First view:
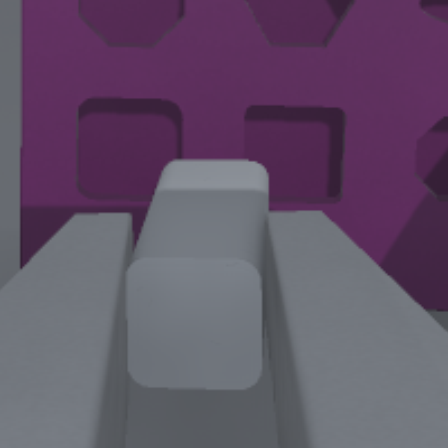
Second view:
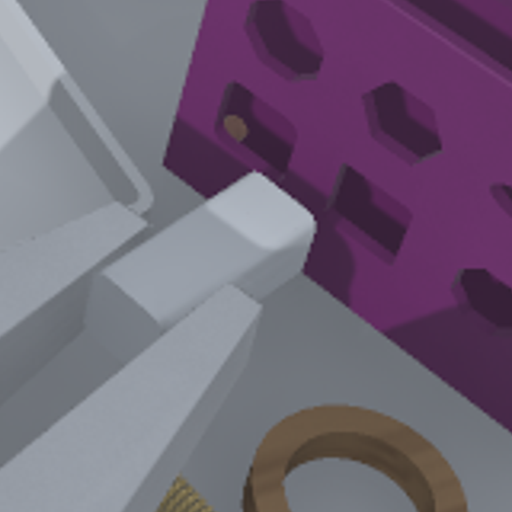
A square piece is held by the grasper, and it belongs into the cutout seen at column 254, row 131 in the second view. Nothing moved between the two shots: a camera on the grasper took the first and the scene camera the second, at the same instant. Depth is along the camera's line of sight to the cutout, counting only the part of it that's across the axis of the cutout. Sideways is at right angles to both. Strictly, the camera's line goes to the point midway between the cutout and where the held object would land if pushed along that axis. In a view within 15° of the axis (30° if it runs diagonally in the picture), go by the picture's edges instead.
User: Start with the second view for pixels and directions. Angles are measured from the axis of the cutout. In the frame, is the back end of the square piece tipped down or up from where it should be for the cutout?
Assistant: up
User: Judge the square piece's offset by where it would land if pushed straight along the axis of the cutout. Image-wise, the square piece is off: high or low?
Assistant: Low
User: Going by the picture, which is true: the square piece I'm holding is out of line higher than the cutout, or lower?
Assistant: lower
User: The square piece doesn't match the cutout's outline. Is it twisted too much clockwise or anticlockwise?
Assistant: anticlockwise
